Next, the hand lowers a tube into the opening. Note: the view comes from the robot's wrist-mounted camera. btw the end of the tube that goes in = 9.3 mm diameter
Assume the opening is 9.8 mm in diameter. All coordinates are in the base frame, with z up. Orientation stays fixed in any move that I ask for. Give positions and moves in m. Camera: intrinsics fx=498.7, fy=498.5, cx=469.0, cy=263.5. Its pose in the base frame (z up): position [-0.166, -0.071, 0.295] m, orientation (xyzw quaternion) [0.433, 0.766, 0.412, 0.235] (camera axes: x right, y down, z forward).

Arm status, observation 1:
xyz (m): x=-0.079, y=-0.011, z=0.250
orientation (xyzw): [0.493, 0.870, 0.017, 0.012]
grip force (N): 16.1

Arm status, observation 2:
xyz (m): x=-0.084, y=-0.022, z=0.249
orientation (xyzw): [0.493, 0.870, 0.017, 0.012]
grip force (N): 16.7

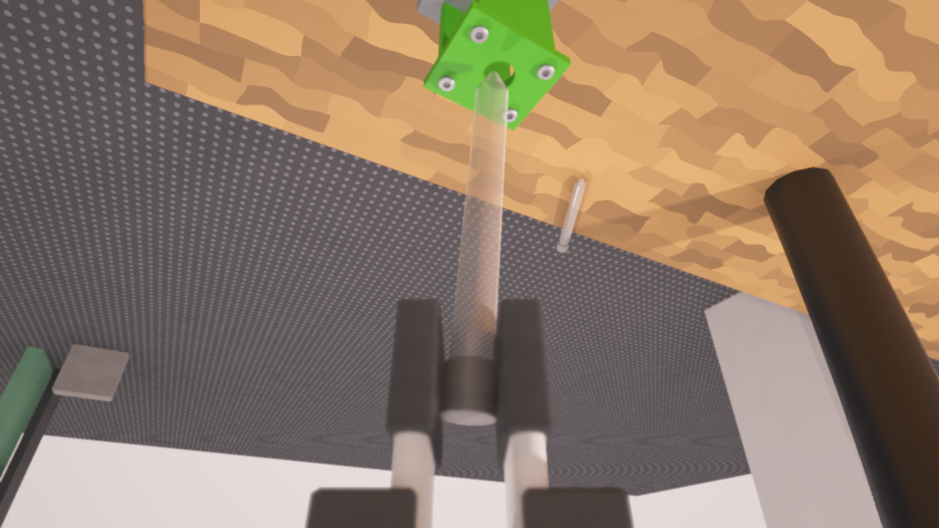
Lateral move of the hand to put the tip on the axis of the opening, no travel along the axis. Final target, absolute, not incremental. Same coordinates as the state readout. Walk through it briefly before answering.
Now at x=-0.084, y=-0.022, z=0.249
Move by x=0.002, y=0.003, z=0.000
x: -0.084 + 0.002 = -0.082
y: -0.022 + 0.003 = -0.019
z: 0.249 + 0.000 = 0.249
=> x=-0.082, y=-0.019, z=0.249

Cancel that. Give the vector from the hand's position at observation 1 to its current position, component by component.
x=-0.005, y=-0.011, z=-0.001
